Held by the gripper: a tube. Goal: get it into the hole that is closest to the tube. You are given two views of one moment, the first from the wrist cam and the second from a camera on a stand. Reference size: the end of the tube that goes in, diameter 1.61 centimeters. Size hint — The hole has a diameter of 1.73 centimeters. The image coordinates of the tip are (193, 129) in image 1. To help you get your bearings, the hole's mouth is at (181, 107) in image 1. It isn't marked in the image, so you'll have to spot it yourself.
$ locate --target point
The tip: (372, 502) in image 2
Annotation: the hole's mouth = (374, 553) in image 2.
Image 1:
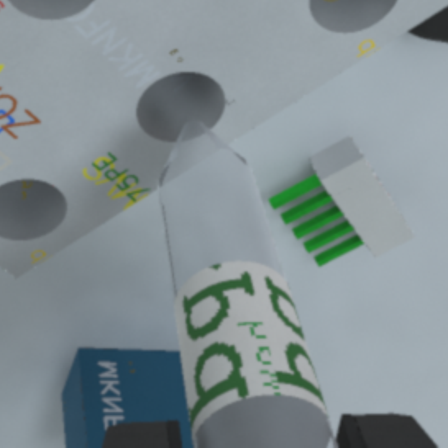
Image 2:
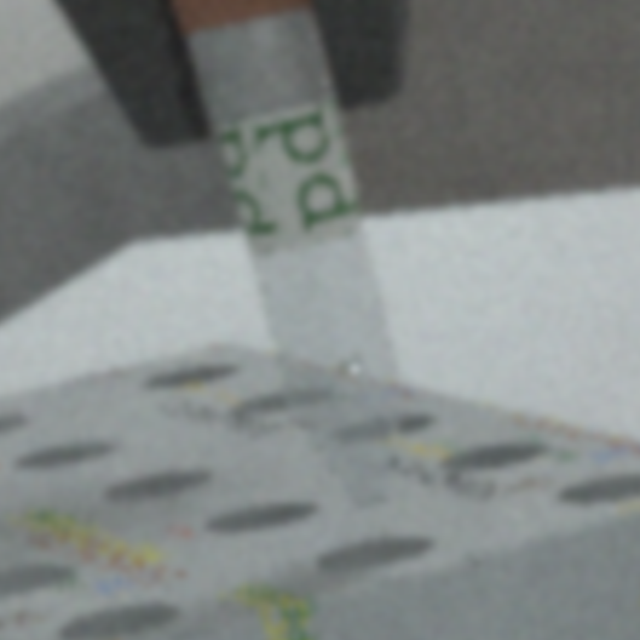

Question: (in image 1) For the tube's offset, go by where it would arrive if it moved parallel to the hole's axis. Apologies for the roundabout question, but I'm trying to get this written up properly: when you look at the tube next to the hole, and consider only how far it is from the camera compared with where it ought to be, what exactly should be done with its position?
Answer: Move it farther from the camera

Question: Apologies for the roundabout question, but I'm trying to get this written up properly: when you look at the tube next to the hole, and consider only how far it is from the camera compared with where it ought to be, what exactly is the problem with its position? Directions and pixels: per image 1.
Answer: It's too close to the camera

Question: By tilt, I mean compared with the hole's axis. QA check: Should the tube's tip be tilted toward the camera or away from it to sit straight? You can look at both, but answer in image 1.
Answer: The tip should be tilted 5° toward the camera.

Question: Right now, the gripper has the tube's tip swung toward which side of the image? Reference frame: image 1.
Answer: Right

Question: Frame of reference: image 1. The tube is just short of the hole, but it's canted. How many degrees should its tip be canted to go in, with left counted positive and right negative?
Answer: +4°
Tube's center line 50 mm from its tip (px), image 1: (251, 388)
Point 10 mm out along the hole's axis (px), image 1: (192, 144)
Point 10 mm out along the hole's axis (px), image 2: (362, 484)
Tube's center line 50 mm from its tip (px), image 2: (285, 154)
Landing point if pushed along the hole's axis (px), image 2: (381, 550)
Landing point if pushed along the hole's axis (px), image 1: (185, 103)

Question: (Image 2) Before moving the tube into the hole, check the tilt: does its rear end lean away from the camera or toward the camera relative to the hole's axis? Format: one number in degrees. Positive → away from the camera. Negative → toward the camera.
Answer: 4

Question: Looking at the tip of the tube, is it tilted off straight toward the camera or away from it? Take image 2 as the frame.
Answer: Toward
